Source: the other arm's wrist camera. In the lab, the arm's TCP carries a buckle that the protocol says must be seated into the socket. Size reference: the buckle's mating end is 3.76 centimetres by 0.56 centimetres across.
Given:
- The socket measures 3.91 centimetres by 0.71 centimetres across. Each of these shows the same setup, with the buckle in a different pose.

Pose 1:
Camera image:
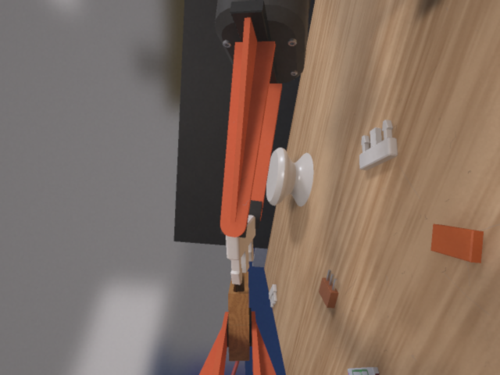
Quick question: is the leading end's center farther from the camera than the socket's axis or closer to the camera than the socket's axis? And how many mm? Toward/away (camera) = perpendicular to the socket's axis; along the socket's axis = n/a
7 mm closer

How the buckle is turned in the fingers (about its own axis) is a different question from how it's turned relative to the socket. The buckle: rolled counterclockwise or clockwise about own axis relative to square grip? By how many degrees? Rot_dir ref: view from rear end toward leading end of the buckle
2.4° clockwise

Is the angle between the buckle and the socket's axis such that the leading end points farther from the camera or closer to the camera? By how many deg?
12.7° farther

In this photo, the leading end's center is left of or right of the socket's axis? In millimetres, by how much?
3 mm right
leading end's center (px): (243, 270)
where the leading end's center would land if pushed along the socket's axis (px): (243, 284)

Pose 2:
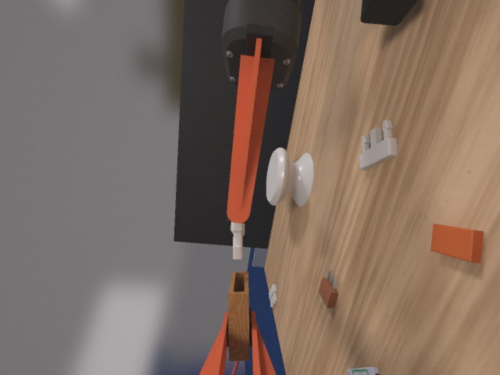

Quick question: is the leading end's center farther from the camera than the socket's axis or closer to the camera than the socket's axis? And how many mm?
2 mm farther

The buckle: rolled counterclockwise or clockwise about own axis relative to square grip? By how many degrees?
0.0°

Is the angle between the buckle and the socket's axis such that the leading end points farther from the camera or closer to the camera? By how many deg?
12.2° closer

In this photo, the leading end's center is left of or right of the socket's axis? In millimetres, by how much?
1 mm left
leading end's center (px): (238, 258)
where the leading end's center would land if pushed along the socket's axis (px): (238, 280)

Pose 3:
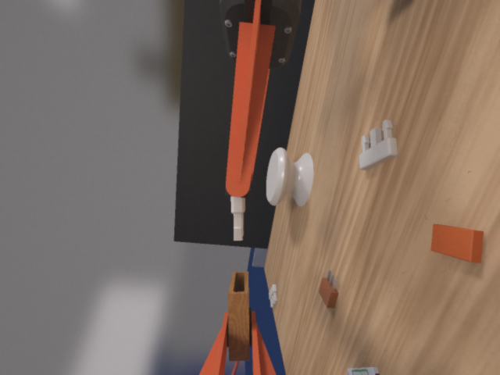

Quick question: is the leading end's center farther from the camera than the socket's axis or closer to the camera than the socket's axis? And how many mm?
0 mm

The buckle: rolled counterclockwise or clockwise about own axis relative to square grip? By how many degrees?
1.4° counterclockwise

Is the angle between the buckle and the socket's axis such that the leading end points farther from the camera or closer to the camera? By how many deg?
0.0°

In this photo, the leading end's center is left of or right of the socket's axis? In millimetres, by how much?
0 mm
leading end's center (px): (239, 236)
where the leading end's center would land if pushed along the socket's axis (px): (239, 281)

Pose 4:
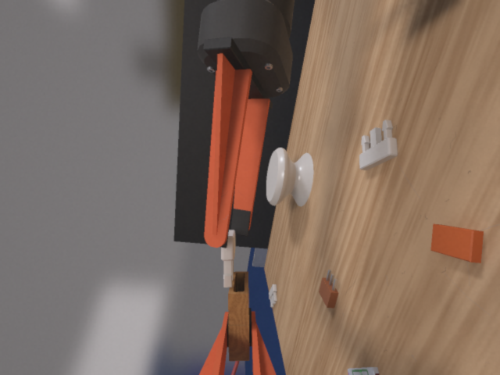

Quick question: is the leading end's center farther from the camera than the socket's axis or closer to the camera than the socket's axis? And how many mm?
3 mm farther

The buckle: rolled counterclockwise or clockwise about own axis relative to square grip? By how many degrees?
20.9° counterclockwise

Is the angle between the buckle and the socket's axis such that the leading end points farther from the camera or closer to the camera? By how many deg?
1.6° closer

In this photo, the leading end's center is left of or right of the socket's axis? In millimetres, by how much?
7 mm left
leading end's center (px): (229, 279)
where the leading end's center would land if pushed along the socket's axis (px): (229, 280)

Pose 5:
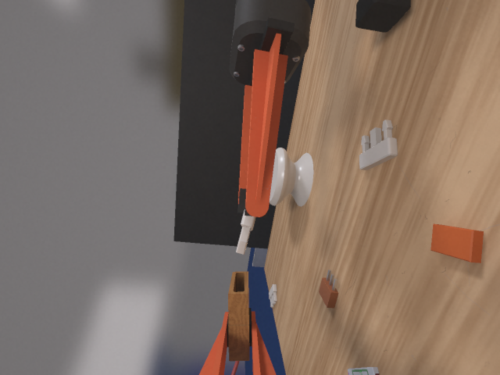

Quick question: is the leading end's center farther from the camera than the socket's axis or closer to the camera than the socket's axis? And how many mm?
2 mm farther

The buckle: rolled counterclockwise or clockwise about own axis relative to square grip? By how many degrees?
10.8° clockwise

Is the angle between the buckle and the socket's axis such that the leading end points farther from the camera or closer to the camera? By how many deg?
9.5° closer

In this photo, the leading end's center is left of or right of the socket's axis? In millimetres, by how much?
1 mm right
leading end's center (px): (240, 252)
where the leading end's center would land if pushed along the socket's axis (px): (241, 280)

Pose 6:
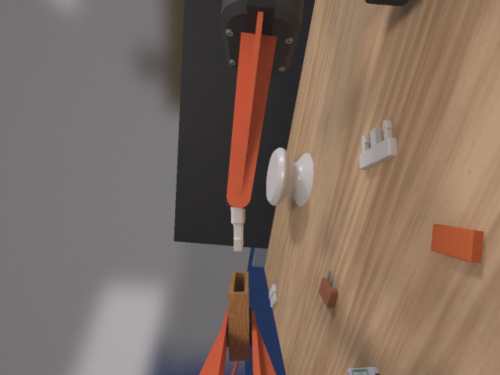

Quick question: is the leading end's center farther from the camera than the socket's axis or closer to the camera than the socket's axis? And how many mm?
0 mm

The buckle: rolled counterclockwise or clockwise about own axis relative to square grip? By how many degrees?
0.0°

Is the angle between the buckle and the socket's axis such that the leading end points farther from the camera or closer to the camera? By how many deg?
0.0°

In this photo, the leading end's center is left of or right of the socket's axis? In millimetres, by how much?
0 mm
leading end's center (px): (239, 246)
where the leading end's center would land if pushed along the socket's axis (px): (239, 281)
